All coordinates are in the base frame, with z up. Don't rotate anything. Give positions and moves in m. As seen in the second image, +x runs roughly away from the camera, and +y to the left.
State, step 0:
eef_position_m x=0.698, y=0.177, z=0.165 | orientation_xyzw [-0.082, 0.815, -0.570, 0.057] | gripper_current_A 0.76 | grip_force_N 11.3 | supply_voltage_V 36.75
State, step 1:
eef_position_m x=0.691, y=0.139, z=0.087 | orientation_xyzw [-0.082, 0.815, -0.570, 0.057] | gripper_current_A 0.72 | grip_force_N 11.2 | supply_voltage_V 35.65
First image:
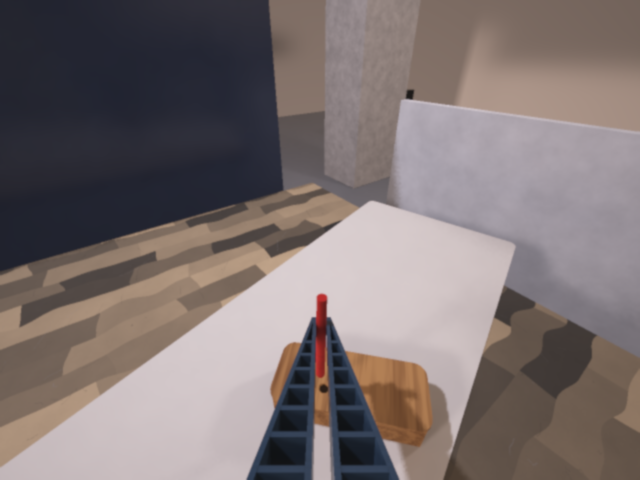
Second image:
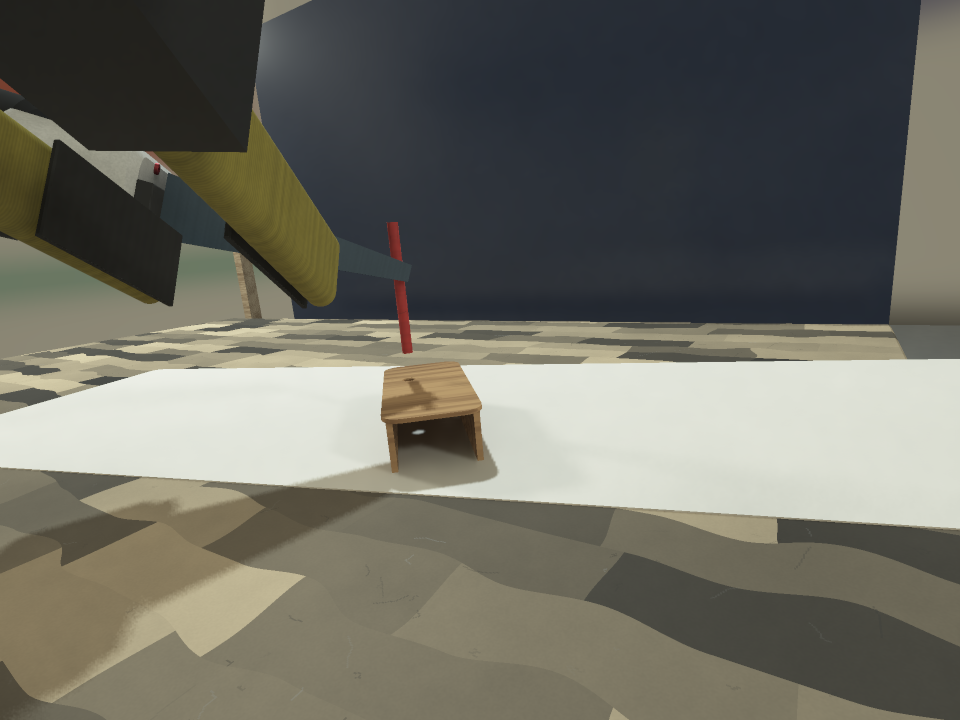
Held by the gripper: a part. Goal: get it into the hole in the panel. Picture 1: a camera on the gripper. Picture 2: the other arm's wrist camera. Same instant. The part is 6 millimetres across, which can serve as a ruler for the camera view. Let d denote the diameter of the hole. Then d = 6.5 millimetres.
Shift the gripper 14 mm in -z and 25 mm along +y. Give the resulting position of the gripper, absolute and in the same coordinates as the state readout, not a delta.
x=0.691, y=0.164, z=0.073

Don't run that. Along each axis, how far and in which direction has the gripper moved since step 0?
x=-0.007, y=-0.038, z=-0.078
